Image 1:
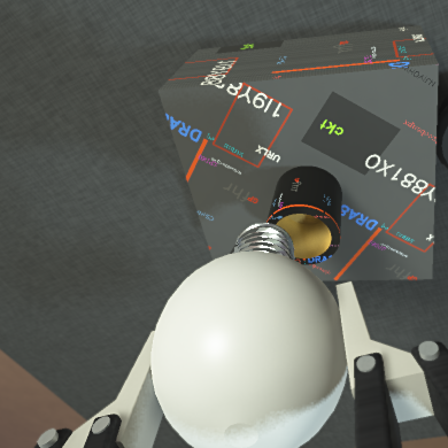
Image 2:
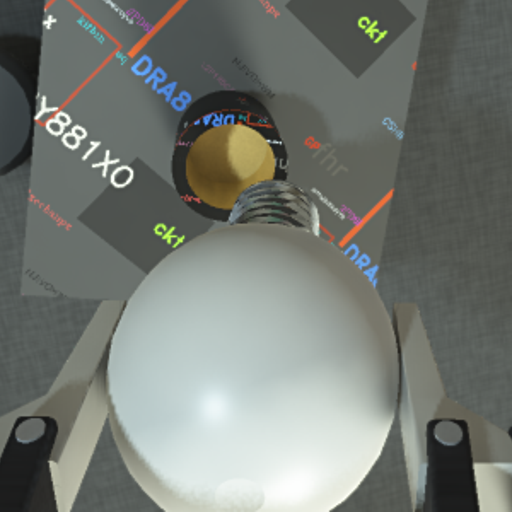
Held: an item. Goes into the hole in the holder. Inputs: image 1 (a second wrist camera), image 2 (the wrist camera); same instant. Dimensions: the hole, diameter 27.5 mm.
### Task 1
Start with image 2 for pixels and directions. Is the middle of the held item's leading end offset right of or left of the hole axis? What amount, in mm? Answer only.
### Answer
right, 9.8 mm
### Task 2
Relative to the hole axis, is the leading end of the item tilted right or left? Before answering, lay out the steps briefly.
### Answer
Leading end at (274, 216)
50 mm back along its center line: (260, 334)
If it were straight, that would be at (298, 299)
The difference has a component of 44.4 px left
At about 4.59 px/mm, that's 44.4 / 4.59 = 9.7 mm
Its tail end leans asin(9.7 / 50) = 11° that way, so its leading end points right
=> right
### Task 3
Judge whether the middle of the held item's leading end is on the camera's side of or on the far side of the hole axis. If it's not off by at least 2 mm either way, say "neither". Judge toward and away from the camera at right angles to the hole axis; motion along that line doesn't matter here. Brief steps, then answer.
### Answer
Image 2: leading end at (274, 216), hole at (230, 167)
Image 1: leading end at (265, 247), hole at (302, 236)
Let g be the gap along the axis, d the offset away from image 2's camera, and s the offset to the right in image 2
s ≈ 9.8 mm
In image 2 it looks 16.1 mm out along the axis: 0.29 g + 0.95 d - 0.08 s = 16.1
In image 1 it looks 7.0 mm out along the axis: 0.66 g - 0.62 d + 0.42 s = 7.0
Solving: g = 16.4 mm, d = 12.8 mm
=> far side
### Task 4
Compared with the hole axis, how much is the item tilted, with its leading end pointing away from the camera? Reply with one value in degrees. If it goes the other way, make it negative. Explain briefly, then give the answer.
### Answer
Leading end at (274, 216)
50 mm back along its center line: (260, 334)
If it were straight, that would be at (298, 299)
The difference has a component of 27.0 px away from the camera
At about 4.11 px/mm, that's 27.0 / 4.11 = 6.6 mm
Its tail end leans asin(6.6 / 50) = 8° that way, so its leading end points towards the camera
=> -8
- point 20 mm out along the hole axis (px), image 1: (297, 267)
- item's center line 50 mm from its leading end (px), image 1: (255, 326)
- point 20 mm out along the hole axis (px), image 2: (233, 187)
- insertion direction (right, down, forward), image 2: [-0.17, -0.20, 0.96]
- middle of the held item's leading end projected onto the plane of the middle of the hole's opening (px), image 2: (269, 197)
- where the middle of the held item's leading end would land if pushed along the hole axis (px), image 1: (271, 223)
